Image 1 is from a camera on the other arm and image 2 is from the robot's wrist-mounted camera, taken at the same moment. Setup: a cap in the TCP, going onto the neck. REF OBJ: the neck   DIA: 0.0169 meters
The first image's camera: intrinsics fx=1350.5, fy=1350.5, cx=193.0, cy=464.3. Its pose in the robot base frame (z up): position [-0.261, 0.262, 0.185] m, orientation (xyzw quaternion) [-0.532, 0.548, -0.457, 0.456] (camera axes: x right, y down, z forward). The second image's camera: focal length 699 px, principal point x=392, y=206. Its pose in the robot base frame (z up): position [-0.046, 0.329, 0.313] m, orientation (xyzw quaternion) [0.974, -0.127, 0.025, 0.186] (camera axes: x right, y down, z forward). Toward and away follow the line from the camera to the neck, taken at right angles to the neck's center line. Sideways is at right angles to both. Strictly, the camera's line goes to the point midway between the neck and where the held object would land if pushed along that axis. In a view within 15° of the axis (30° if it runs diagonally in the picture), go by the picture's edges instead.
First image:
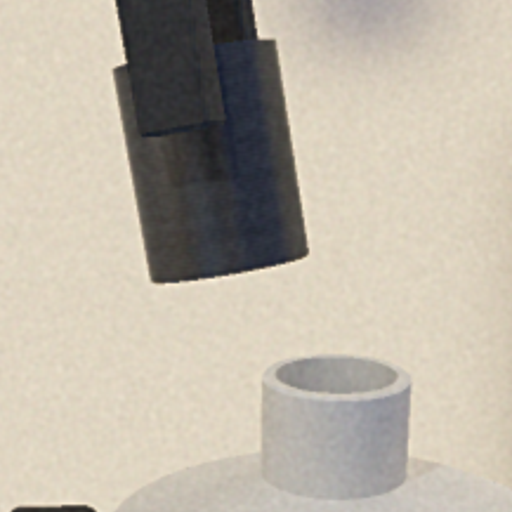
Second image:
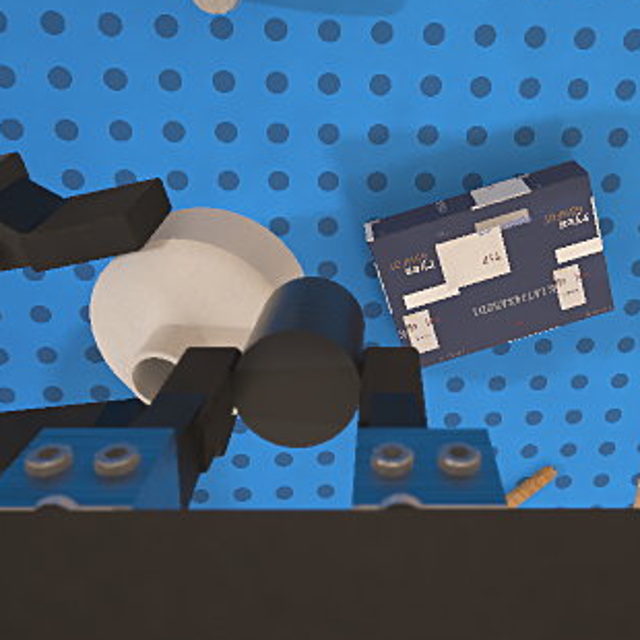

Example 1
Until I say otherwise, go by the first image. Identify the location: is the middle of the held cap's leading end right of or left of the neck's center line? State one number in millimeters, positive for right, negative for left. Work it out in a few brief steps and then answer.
Leading end at x=229, y=268, neck at x=336, y=374
Gap along the axis ≈ 2.6 mm
Pushed straight on, it lands at x=229, y=287
Its miss has a component of 106.5 px left
Scale that way ≈ 7.89 px/mm
Offset = 106.5 / 7.89 = 13.5 mm
=> -13.5
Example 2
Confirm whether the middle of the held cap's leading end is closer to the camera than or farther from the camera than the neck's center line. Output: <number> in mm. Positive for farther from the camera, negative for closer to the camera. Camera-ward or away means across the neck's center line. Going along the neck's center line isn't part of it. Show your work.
The first image: leading end at x=229, y=268, neck at x=336, y=374
The second image: leading end at x=312, y=325, neck at x=160, y=381
Let g be the gap along the axis, d the offset away from the first image's camera, and s the offset to the right in the first image
s ≈ -13.5 mm
In the first image it looks 14.5 mm out along the axis: 0.95 g + 0.3 d + 0.01 s = 14.5
In the second image it looks 21.0 mm across the axis (right is positive): 0.74 d + 0.67 s = 21.0
Solving: g = 2.6 mm, d = 40.6 mm
=> 40.6
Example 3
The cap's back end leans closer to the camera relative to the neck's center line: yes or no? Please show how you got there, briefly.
If it were straight, the cap would be seen about 77° from end-on
It's seen about 86° from end-on
Its back end leans 86 - 77 = 9° farther from the camera, so its leading end points closer to the camera
=> no
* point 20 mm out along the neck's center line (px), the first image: x=341, y=196
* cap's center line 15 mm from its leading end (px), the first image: x=211, y=161
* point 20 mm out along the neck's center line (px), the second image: x=122, y=441
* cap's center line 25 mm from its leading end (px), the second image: x=299, y=379
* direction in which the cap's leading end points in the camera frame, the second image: [-0.01, -0.22, 0.98]
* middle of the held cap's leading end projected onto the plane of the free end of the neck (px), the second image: x=315, y=319
